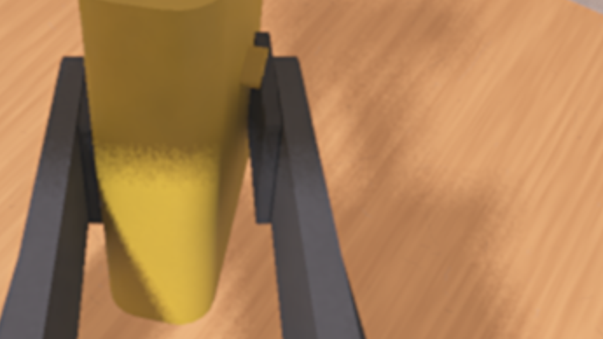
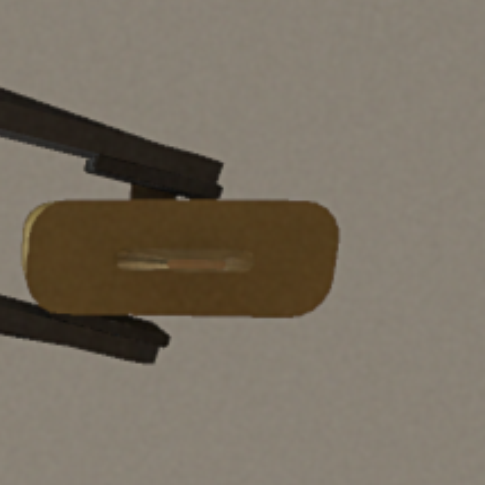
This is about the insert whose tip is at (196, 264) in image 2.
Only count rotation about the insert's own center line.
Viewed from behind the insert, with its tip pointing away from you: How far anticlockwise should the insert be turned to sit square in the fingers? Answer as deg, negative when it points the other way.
14
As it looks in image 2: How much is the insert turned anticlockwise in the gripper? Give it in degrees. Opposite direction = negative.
14
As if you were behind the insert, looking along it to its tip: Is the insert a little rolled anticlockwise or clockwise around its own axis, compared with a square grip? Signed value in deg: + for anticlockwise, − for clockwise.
-14
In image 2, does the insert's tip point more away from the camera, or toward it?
Toward
